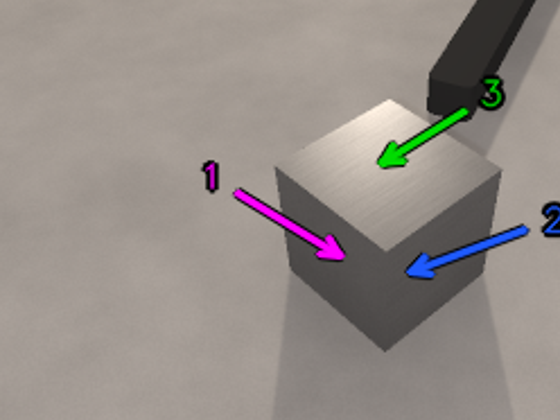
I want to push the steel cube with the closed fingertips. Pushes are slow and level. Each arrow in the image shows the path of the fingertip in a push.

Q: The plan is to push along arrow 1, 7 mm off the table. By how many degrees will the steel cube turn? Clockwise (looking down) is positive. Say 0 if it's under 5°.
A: -45

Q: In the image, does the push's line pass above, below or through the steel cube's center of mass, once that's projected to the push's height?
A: Below it

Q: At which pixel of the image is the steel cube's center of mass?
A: [387, 223]
